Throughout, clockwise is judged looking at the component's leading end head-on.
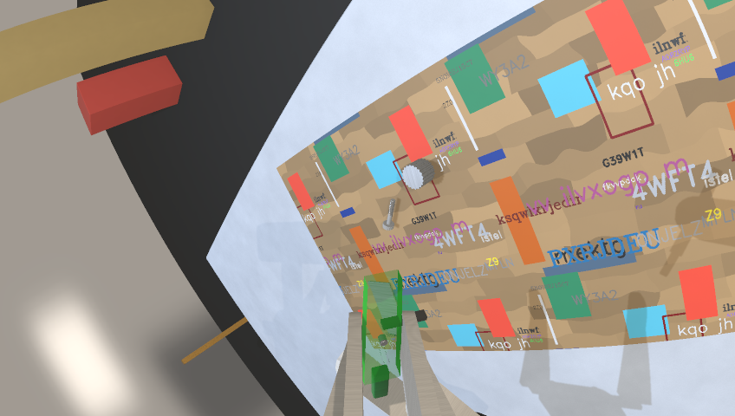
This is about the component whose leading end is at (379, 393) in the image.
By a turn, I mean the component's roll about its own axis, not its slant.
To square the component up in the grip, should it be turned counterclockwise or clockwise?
counterclockwise
